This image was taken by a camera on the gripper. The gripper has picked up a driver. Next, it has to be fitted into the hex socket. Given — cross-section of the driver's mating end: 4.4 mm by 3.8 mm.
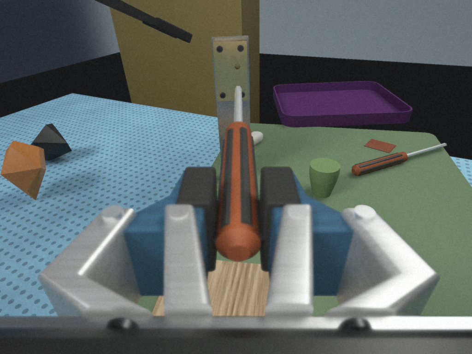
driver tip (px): (238, 88)
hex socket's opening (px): (237, 66)
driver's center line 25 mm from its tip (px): (238, 101)
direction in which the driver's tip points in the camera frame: [0.00, -0.54, 0.84]
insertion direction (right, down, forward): [0.00, -0.54, 0.84]

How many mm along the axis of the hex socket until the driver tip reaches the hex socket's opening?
Unclear when looking along the axis: about 73 to 102 mm. A look from the side would settle it.
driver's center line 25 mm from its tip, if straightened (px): (238, 101)
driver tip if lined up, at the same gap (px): (237, 95)
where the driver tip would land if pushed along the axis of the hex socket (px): (238, 61)

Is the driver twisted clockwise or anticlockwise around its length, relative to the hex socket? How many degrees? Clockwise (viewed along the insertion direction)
Unclear from this view: probably between 9° clockwise and 37° anticlockwise. I'd look again from closer, or from another side.

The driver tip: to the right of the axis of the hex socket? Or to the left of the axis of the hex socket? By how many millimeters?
1 mm right

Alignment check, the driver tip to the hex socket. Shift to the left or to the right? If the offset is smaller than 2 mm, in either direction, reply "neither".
neither

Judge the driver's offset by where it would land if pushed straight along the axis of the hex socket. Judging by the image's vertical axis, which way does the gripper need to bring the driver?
Down

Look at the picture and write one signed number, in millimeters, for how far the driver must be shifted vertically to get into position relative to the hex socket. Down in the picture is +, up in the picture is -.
+4 mm
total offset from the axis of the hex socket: 5 mm
